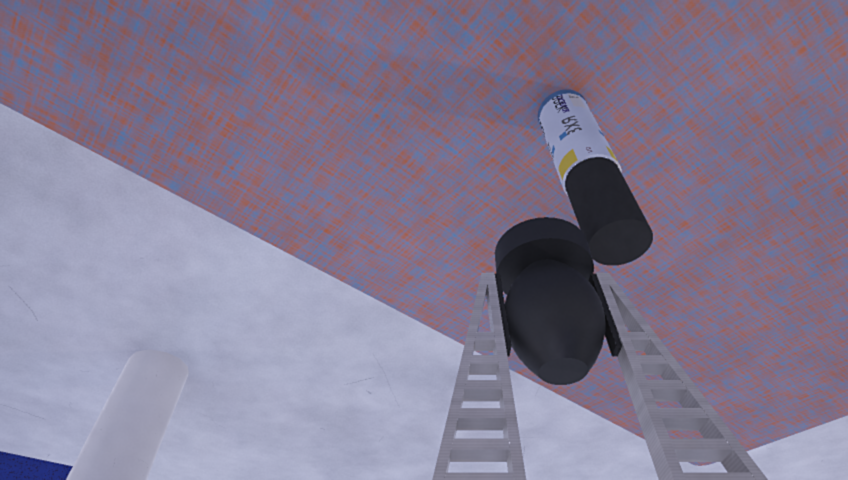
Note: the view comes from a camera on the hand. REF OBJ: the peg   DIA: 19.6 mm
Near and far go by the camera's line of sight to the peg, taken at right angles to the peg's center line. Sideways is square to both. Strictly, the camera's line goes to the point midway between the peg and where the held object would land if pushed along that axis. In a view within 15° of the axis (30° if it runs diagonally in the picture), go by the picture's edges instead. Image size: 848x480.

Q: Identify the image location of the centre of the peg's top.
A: [620, 243]
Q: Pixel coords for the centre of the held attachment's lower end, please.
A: [540, 251]
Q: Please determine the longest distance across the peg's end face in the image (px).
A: 67
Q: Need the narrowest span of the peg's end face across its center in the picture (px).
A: 43
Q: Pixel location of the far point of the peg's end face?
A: [626, 263]
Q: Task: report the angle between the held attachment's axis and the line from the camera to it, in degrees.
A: 44
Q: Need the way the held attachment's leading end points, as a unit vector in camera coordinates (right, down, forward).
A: [0.05, -0.67, 0.74]
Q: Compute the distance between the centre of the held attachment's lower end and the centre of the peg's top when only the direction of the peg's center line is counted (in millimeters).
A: 7.1
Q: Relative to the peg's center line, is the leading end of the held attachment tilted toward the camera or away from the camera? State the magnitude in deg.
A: 1° away
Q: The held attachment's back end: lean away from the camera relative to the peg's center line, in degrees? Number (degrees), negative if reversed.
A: -1
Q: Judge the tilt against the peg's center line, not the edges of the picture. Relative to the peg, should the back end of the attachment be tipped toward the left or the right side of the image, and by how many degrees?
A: Toward the right side, 2 degrees
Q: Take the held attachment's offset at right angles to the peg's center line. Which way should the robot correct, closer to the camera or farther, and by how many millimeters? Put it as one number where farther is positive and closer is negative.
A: +14.3 mm
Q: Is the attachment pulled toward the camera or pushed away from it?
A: pulled
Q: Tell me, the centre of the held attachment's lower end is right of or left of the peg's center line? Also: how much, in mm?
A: 22.7 mm left
